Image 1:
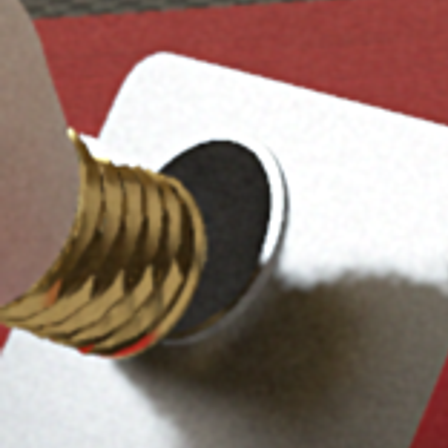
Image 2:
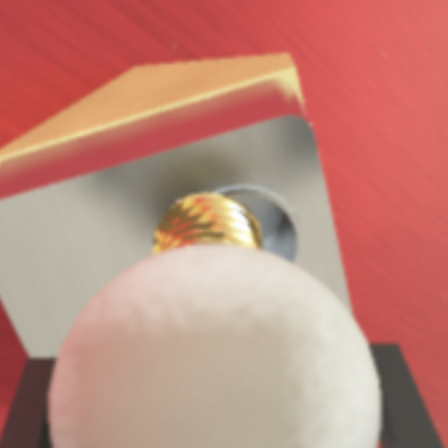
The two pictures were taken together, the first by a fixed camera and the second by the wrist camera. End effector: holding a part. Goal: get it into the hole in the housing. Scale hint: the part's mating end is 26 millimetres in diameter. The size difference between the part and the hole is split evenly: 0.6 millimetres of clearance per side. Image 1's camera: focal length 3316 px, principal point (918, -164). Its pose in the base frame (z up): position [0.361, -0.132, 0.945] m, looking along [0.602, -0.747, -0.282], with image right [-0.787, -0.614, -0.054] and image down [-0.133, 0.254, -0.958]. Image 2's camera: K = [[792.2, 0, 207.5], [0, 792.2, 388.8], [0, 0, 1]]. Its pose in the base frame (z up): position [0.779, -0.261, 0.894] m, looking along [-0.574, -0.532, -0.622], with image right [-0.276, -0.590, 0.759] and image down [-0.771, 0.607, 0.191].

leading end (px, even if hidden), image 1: (134, 268)
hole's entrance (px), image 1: (194, 233)
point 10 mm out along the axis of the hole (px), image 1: (142, 208)
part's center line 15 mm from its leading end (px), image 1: (58, 236)
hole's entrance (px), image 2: (241, 247)
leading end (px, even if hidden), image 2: (207, 241)
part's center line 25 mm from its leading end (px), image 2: (210, 300)
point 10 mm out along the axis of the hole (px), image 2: (244, 266)
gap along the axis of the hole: 0.25 cm
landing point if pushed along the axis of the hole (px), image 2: (207, 236)
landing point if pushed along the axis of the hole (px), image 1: (147, 274)
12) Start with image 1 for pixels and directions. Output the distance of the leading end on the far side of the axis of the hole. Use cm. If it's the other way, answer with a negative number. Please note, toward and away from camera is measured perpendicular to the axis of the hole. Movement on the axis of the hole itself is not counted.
0.44
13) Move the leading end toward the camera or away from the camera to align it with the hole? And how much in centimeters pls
0.44 cm toward
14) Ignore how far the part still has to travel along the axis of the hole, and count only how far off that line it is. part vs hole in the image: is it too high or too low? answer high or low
low
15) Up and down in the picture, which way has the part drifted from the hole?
Down
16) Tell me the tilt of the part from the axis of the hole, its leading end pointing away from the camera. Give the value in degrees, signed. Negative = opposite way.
4
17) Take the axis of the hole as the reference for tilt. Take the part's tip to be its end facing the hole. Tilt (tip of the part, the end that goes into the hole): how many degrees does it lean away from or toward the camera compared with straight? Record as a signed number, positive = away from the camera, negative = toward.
4°
